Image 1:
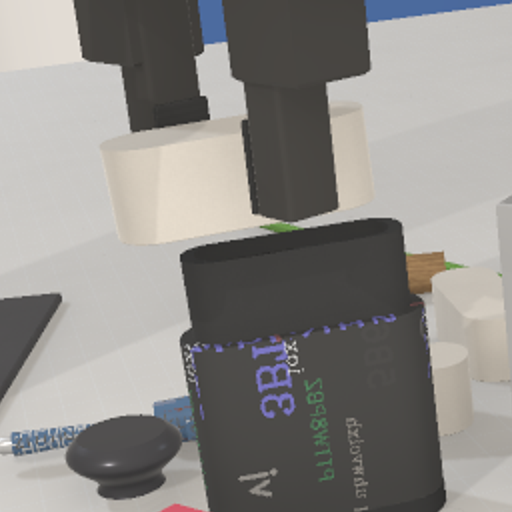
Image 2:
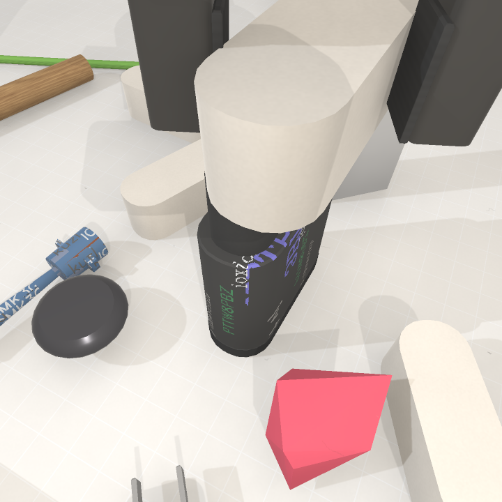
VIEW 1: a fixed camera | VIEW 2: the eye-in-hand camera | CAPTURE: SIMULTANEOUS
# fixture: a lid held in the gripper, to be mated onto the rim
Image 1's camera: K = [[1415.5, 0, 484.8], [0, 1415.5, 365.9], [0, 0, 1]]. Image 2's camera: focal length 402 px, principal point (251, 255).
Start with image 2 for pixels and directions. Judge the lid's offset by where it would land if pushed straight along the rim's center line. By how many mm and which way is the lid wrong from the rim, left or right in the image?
7.2 mm right
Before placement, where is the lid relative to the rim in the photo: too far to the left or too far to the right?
It's too far to the right.
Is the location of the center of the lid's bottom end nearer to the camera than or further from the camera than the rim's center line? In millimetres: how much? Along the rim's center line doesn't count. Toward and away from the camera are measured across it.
Nearer, 14.8 mm
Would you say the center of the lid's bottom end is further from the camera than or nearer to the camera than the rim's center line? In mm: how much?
Nearer, 14.8 mm
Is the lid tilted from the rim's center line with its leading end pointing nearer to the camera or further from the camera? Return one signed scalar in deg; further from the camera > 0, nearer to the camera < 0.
1.0
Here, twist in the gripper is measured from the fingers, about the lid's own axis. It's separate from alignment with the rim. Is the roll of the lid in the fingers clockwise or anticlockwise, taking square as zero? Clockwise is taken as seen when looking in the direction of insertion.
Clockwise
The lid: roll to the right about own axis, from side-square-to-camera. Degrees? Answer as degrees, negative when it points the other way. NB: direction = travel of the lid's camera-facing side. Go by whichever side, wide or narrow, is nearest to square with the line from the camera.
-19.6
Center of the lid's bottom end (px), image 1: (249, 216)
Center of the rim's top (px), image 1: (292, 239)
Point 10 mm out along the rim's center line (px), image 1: (287, 200)
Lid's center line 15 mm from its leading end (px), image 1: (238, 153)
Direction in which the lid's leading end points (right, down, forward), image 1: [0.11, 0.93, 0.36]
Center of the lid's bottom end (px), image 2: (312, 131)
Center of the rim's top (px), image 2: (281, 128)
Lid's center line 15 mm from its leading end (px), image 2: (322, 62)
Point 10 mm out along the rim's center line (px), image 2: (284, 92)
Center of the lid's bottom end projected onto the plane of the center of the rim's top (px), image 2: (305, 170)
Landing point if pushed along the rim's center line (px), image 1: (255, 259)
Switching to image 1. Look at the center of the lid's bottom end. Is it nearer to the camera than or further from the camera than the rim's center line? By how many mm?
Nearer, 13.4 mm
